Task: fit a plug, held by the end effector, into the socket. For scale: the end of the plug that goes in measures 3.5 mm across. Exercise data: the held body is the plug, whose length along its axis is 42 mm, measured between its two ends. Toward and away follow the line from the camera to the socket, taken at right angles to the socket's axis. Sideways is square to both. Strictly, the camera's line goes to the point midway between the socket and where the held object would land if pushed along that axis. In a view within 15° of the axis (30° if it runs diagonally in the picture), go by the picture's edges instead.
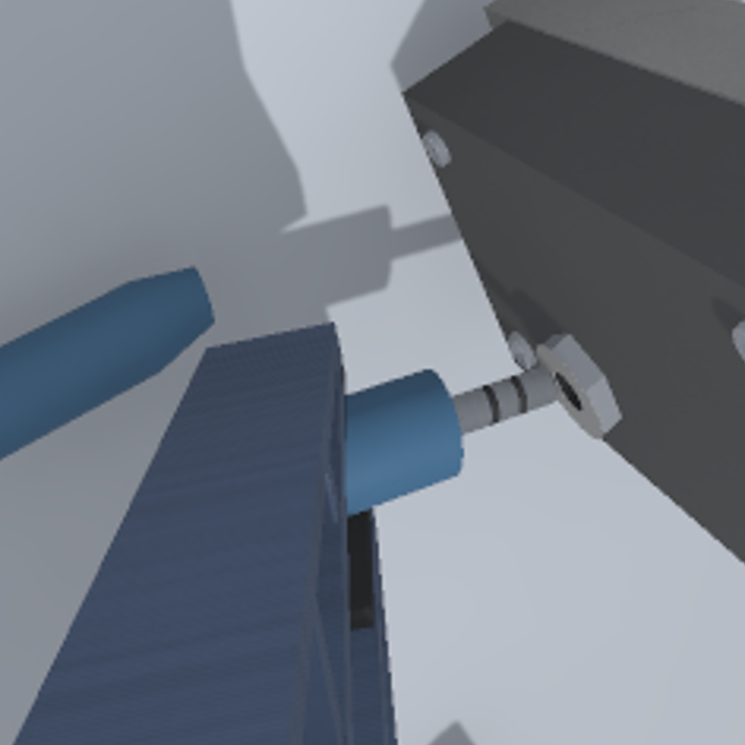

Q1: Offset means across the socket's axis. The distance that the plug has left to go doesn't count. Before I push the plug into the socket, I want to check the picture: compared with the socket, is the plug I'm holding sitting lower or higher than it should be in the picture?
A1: higher

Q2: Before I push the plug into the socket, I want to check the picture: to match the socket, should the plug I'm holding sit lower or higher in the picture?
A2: lower

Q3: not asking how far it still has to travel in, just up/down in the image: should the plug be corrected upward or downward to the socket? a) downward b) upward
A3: a

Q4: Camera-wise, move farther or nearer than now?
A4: Nearer

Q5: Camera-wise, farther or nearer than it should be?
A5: Farther

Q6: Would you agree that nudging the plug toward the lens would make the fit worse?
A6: No

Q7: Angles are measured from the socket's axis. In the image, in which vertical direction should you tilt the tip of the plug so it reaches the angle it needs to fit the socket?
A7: Up

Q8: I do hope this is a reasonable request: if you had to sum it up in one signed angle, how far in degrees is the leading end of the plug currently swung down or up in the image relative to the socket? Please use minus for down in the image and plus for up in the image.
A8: -17°
